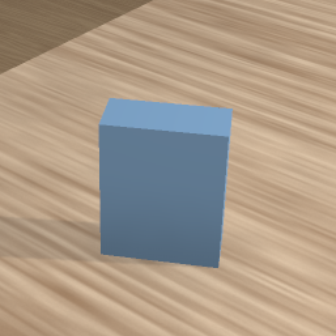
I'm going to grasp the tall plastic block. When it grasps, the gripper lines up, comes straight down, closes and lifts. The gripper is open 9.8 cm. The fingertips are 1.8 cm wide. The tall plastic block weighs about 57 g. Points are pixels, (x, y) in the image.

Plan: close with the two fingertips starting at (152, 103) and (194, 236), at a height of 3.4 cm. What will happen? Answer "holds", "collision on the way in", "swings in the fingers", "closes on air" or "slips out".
holds
